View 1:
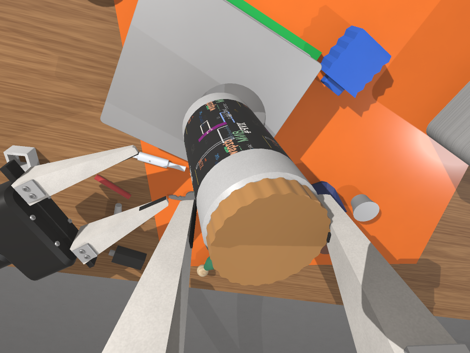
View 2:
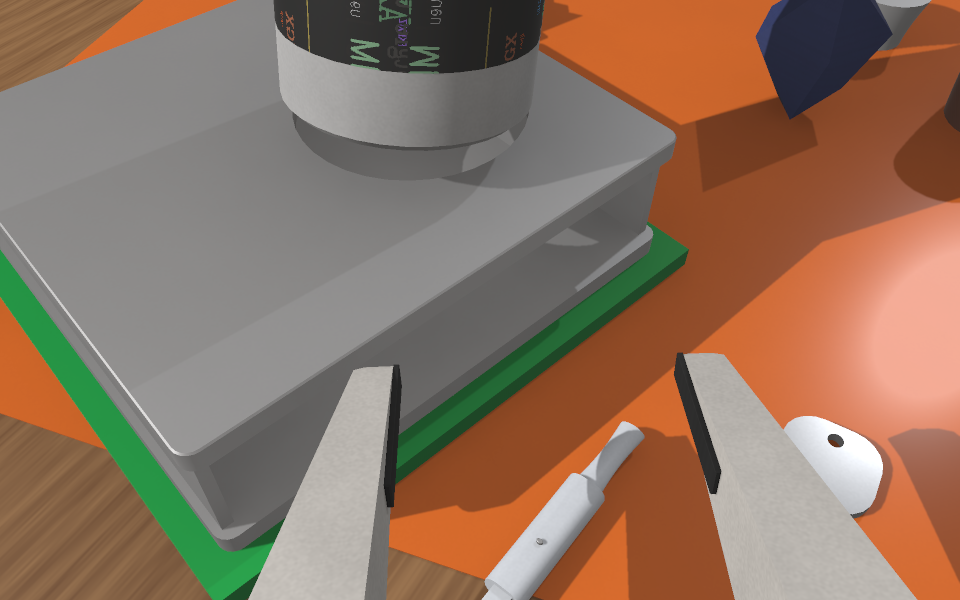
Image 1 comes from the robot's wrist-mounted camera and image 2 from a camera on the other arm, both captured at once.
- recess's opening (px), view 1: (230, 119)
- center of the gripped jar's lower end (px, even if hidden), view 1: (218, 127)
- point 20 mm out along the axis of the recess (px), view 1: (230, 128)
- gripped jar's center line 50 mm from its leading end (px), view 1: (231, 155)
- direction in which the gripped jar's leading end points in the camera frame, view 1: [-0.23, -0.53, 0.82]
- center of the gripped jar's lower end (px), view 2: (407, 95)
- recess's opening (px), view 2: (411, 102)
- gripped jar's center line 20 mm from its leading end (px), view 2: (410, 16)
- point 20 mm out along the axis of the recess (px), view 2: (407, 36)
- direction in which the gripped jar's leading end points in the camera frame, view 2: [-0.08, 0.79, 0.61]
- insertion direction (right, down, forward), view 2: [-0.02, 0.66, 0.75]
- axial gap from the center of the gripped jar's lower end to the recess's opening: 9.9 mm
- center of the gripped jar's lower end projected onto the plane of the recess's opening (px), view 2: (409, 127)
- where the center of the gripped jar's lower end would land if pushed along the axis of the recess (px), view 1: (218, 123)

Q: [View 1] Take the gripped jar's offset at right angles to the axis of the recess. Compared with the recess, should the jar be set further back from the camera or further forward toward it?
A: Further forward

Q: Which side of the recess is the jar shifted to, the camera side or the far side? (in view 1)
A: The far side, 3.9 mm.

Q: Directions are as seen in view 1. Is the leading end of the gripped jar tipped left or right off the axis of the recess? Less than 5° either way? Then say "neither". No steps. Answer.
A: left

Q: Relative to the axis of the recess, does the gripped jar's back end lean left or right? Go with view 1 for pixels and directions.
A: right

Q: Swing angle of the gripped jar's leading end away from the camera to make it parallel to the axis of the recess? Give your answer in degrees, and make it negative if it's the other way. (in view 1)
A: 0

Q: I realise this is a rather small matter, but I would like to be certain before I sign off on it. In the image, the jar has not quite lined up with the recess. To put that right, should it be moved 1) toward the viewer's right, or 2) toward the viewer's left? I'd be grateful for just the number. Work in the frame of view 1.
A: 1

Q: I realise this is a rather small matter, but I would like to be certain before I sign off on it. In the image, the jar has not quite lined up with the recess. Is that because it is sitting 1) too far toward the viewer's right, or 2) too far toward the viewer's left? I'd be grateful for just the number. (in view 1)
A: 2
